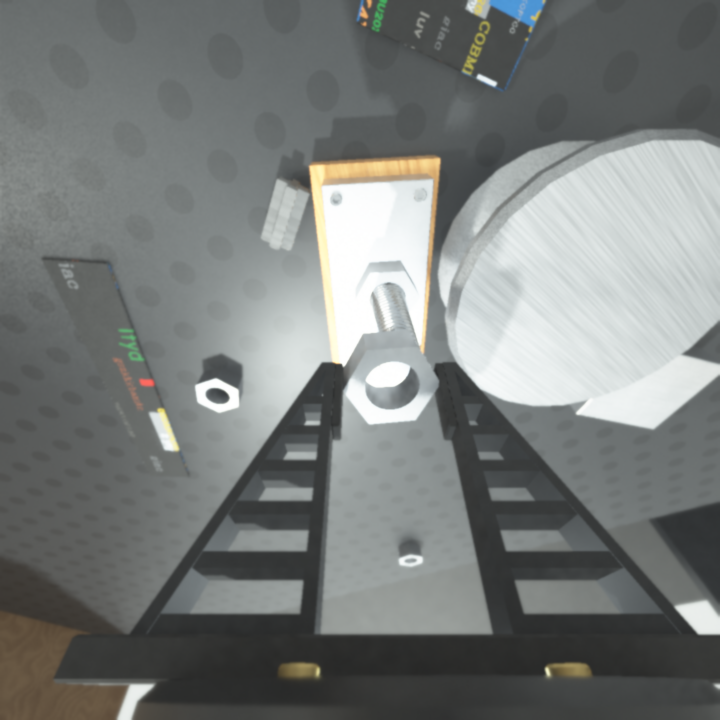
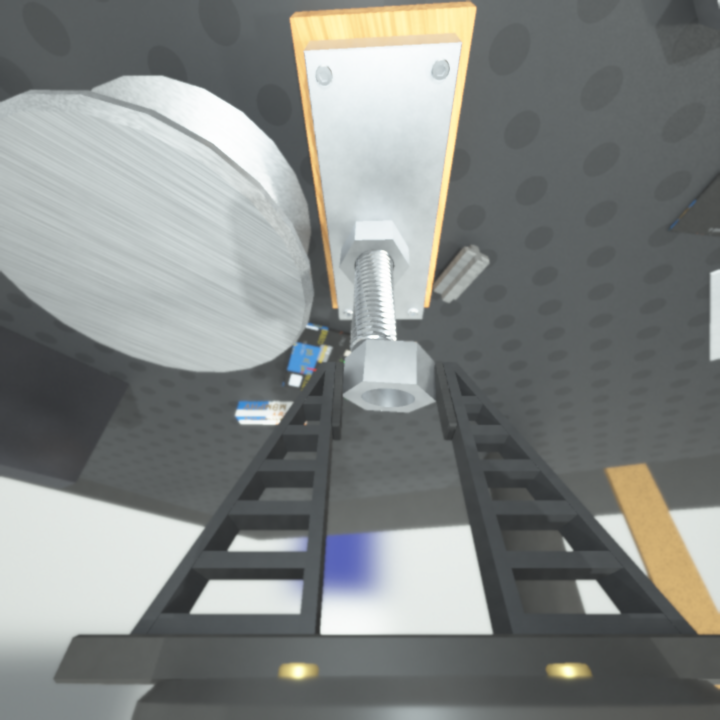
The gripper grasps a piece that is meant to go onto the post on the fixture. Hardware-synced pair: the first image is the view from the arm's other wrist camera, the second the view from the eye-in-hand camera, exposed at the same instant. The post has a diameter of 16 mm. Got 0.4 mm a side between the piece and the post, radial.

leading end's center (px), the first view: [385, 366]
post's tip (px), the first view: [400, 361]
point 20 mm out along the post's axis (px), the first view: [409, 402]
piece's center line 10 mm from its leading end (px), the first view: [390, 381]
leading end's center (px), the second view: [389, 359]
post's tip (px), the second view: [373, 351]
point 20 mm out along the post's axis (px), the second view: [372, 404]
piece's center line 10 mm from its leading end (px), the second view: [388, 387]
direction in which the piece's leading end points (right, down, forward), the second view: [0.08, -0.89, 0.44]
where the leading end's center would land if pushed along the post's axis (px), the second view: [389, 352]
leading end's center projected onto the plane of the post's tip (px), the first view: [384, 361]
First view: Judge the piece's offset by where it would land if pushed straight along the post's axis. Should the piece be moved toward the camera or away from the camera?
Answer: away from the camera
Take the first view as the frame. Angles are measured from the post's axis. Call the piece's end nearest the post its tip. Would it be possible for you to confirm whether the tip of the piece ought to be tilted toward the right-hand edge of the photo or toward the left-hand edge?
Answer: It ought to be tilted toward the right-hand edge.
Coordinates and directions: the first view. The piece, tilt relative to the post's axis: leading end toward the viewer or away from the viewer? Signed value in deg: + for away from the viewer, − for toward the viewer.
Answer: 10
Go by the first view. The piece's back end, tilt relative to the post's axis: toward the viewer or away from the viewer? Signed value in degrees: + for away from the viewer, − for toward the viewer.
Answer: -10
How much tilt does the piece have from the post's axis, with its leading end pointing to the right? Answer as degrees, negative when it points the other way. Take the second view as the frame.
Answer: 3
